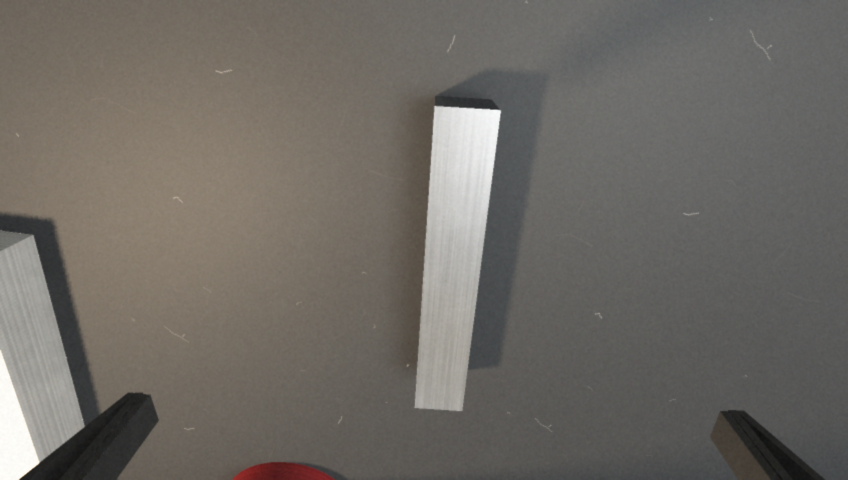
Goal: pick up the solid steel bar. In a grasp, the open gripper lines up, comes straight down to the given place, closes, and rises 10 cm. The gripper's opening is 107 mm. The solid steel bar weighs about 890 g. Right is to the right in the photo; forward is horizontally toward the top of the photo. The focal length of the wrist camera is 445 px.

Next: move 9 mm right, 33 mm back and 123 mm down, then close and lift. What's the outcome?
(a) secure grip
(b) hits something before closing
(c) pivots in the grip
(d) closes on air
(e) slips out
a

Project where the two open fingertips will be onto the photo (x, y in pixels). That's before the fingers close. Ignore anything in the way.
[340, 260] and [567, 265]

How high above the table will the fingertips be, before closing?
16 mm
